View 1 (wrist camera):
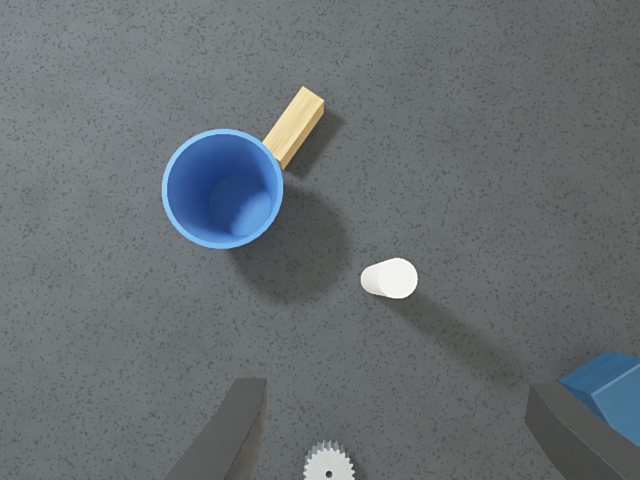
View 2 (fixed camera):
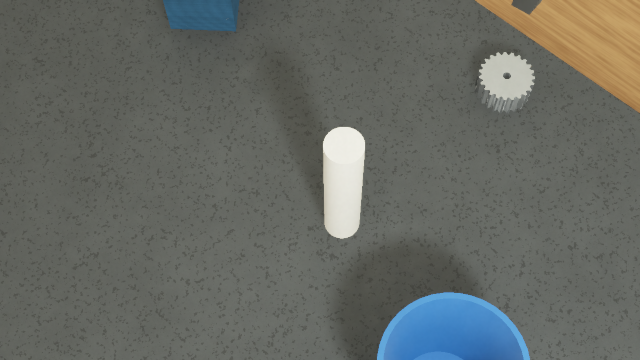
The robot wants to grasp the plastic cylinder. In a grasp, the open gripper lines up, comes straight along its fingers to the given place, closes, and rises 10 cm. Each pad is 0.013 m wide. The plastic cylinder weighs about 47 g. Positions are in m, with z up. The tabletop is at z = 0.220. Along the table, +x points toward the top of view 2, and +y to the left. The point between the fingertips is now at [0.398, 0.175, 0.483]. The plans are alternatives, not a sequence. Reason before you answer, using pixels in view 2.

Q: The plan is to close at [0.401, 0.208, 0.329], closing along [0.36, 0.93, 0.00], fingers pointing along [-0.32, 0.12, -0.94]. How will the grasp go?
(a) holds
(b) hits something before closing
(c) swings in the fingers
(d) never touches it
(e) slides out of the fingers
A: Open fingertips: [298, 103] and [416, 142]
Their height above the table: 0.109 m
Way in: clear.
Between the pads: nothing. They close 0.002 m to the side of it.
Answer: d

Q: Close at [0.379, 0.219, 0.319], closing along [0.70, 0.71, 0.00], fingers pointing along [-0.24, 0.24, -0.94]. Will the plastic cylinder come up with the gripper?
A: Open fingertips: [294, 125] and [385, 204]
Their height above the table: 0.099 m
Way in: clear.
The fingers overlap it by 0.020 m from their tips.
Width at the pads: 0.023 m
Once gripped, the pads press on it head-on.
Weight: about 47 g
Center of mass: [342, 187]
The pads can hold that.
Answer: Yes

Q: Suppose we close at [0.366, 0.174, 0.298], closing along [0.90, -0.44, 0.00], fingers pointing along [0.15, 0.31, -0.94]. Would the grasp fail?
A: Open fingertips: [387, 250] and [436, 148]
Their height above the table: 0.078 m
Way in: clear.
Between the pads: nothing. They close 0.028 m to the side of it.
Answer: Yes
